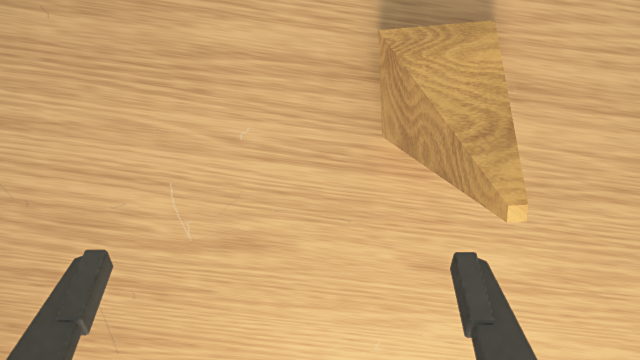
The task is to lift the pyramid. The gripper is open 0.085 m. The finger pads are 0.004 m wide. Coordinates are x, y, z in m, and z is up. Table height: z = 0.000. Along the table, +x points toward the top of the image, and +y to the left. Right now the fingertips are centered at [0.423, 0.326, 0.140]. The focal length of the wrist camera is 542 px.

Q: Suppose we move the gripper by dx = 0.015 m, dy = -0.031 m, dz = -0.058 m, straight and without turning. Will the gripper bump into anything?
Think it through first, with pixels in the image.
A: Path of the gripper's tip: [281, 258] to [384, 120]
Height above the table: 0.140 m to 0.082 m
After 0.022 m, a finger hits the pyramid at [508, 207].
Answer: Yes

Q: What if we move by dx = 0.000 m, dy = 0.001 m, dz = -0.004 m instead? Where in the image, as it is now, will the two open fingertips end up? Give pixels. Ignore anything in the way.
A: [112, 248] and [444, 250]

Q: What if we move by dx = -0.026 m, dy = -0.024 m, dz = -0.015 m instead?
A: [225, 300] and [513, 302]
